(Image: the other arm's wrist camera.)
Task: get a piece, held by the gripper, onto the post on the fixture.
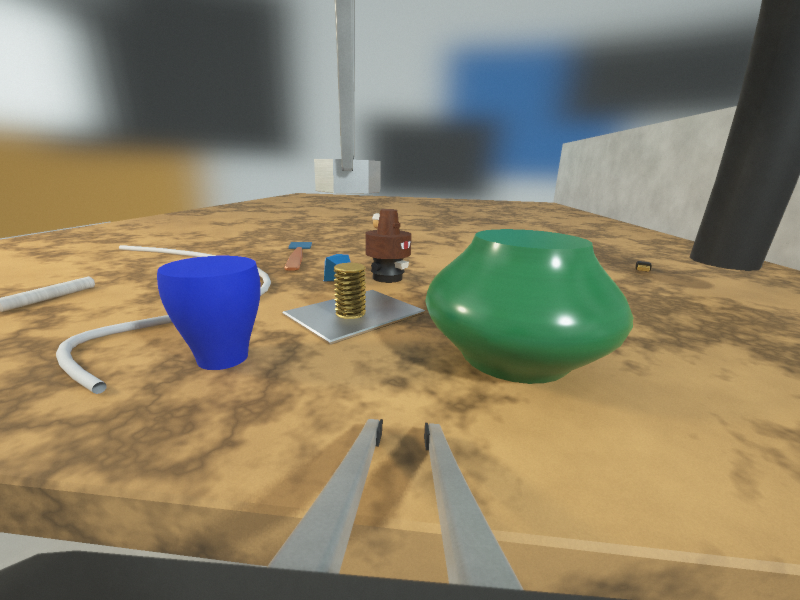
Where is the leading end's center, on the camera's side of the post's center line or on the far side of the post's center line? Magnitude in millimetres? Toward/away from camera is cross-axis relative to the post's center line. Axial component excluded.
Unclear from this view: probably between 6 mm to the camera's side and 7 mm to the far side. A closer look or another angle would help.
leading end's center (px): (348, 191)
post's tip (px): (349, 266)
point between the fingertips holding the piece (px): (348, 170)
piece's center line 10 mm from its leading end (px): (348, 176)
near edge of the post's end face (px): (349, 270)
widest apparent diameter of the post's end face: 30 px
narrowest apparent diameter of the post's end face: 7 px
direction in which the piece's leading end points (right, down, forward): [-0.03, 0.94, 0.34]
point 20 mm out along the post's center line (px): (349, 239)
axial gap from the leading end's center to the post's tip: 53 mm
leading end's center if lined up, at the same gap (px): (348, 191)
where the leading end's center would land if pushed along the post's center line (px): (349, 266)
